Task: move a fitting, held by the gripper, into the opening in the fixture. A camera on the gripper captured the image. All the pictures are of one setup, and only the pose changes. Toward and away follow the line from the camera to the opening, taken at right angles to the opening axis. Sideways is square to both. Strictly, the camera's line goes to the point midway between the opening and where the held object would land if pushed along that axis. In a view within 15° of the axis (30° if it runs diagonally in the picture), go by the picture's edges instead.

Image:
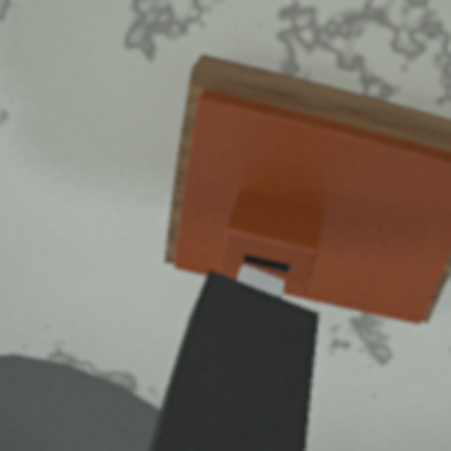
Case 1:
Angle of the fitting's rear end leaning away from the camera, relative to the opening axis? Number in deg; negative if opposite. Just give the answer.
0
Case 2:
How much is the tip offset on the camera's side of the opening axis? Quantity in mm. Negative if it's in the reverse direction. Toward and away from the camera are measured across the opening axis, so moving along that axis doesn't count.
2.2
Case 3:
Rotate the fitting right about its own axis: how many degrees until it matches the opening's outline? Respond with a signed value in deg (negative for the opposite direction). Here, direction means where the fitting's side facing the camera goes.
-11
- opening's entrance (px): (266, 263)
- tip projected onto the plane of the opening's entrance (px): (268, 252)

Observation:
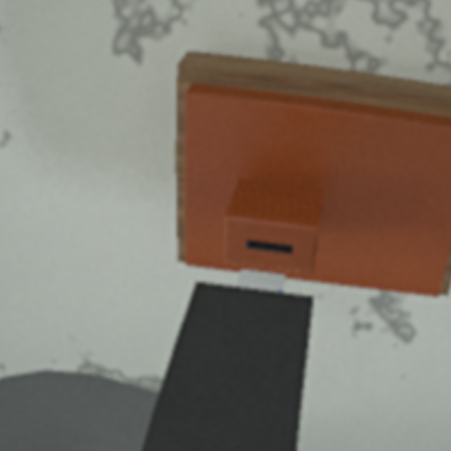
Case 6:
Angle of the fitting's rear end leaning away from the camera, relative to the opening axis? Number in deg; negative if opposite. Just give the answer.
0
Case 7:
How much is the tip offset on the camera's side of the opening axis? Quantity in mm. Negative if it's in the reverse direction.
0.0
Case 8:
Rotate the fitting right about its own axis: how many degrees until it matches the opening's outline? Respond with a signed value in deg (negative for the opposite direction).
0
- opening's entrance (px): (269, 247)
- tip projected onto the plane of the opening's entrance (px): (269, 247)

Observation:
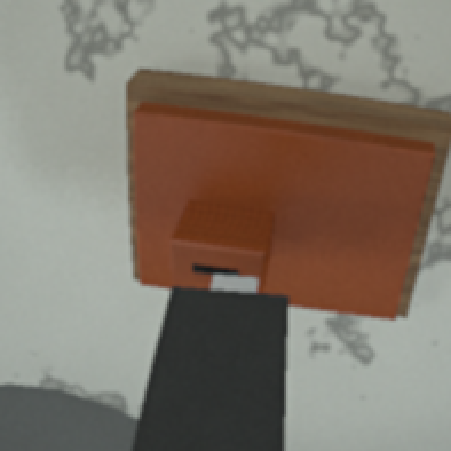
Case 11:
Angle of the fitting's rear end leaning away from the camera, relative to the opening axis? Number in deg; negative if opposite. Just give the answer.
-3
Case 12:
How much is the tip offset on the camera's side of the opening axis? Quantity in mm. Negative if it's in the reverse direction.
1.9
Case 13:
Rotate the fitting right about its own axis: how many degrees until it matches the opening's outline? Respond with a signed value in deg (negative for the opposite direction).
1
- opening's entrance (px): (215, 271)
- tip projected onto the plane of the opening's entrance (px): (238, 268)

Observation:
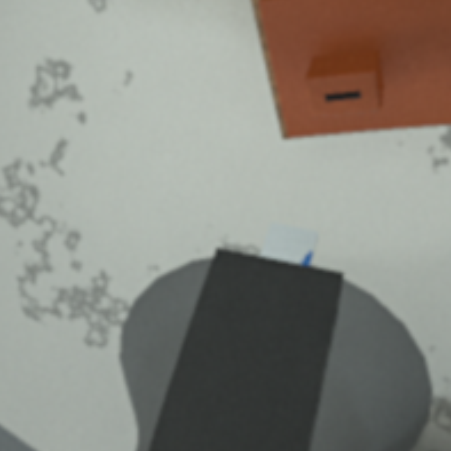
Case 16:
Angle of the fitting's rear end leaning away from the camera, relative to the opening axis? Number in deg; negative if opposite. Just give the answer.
11
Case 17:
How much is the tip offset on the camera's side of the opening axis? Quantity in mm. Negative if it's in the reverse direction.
6.2
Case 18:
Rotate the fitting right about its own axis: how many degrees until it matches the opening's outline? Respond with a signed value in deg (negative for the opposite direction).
-16
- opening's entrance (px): (342, 96)
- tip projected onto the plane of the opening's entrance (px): (336, 66)

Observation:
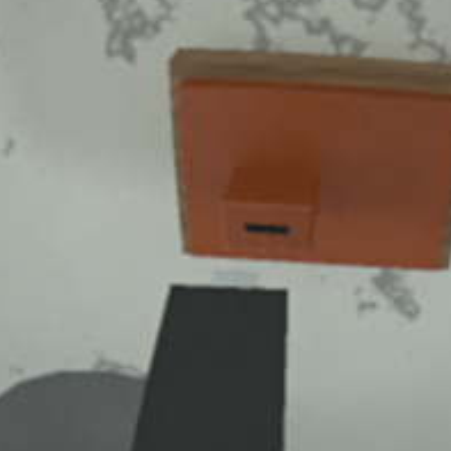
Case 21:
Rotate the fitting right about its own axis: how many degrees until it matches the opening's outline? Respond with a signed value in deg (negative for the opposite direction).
-1
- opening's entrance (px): (267, 229)
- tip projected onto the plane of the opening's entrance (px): (247, 230)

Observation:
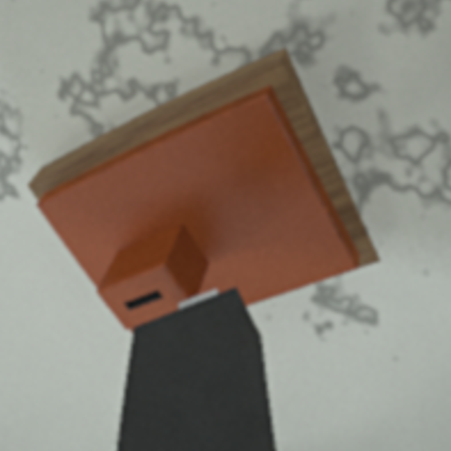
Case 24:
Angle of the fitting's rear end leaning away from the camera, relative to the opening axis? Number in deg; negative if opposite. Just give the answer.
-11
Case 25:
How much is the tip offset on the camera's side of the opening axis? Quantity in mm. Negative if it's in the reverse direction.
7.5
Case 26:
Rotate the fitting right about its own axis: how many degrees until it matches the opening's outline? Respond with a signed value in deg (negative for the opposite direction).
-6
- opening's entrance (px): (143, 300)
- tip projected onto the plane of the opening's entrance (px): (202, 287)

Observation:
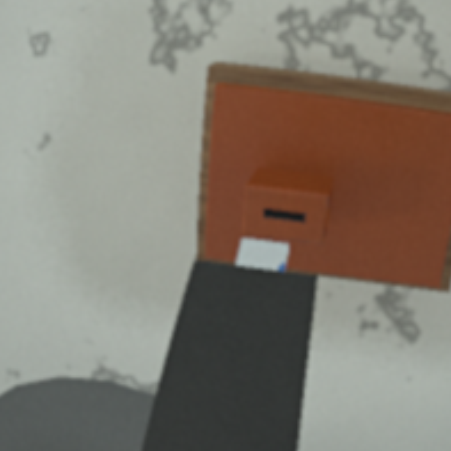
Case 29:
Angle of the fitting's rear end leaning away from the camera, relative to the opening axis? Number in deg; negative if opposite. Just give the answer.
21
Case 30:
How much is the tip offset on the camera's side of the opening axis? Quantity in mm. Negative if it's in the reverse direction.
3.5
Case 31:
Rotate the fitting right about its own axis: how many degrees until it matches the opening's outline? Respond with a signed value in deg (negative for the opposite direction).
-1
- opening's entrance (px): (284, 215)
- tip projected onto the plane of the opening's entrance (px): (286, 195)
